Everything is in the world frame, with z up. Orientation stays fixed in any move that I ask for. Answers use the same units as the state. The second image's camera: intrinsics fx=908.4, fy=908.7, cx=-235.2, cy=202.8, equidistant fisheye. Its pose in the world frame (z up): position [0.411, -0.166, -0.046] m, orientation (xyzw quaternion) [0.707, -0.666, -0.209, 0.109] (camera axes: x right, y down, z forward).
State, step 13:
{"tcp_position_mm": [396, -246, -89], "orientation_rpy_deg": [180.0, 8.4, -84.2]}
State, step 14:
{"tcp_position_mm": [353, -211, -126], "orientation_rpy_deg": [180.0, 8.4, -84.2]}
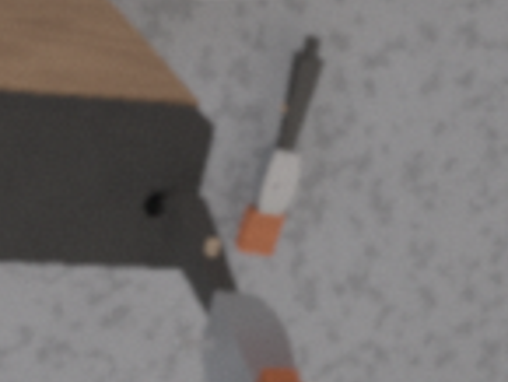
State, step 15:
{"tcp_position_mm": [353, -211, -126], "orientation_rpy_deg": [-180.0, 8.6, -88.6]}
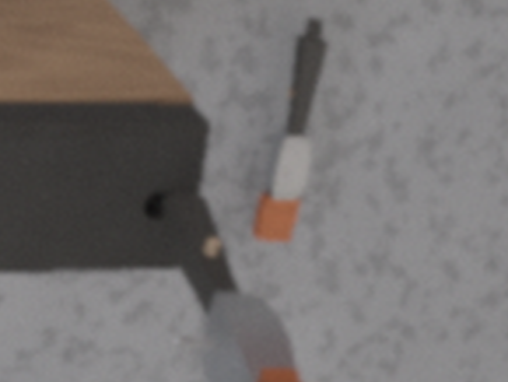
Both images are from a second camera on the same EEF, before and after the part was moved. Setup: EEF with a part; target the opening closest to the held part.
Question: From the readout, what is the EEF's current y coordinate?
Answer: -211 mm
